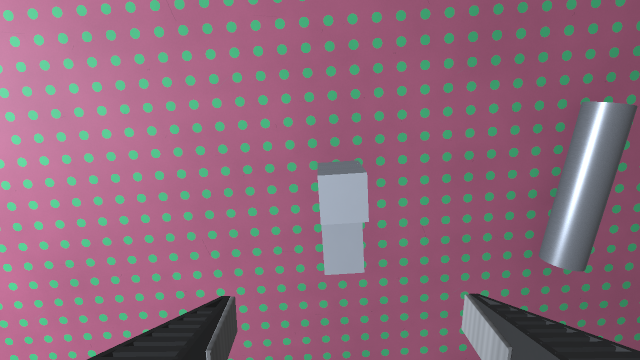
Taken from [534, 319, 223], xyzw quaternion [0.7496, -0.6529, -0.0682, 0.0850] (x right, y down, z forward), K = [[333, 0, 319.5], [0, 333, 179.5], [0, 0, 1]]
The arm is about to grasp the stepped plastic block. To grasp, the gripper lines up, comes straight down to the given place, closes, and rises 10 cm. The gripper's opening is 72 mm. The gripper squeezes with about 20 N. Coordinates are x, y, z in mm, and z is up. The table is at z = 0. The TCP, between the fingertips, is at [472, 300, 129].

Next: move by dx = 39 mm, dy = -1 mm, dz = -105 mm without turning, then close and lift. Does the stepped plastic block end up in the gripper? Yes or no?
No

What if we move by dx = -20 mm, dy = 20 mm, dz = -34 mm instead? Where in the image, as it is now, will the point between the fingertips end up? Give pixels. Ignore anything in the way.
[287, 300]

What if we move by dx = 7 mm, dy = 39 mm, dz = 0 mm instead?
[227, 277]

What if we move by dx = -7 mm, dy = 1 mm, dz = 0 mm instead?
[344, 331]

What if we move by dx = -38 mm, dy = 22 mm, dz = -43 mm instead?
[280, 323]

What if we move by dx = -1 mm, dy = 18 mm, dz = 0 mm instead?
[294, 308]
